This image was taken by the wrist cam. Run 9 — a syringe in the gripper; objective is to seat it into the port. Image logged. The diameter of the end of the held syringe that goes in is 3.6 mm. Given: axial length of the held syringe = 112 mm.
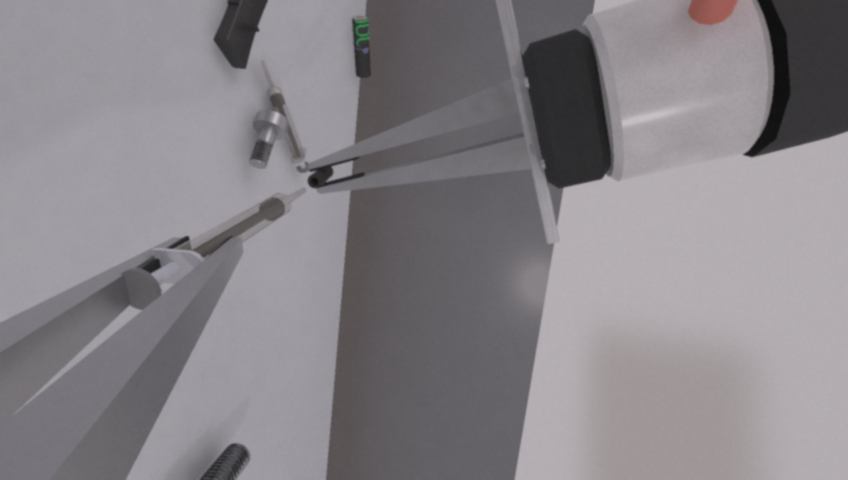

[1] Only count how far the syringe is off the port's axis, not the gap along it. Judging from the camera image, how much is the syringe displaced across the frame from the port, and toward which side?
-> 5.8 mm toward the left

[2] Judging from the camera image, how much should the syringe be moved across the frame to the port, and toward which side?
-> 5.8 mm toward the right

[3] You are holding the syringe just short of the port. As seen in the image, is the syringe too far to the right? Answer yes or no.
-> No

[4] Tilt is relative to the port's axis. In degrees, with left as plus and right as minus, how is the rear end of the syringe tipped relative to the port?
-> +6°

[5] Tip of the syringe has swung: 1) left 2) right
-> 2

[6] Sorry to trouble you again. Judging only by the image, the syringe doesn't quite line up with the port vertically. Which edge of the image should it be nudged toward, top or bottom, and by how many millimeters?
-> Top, 4.4 mm
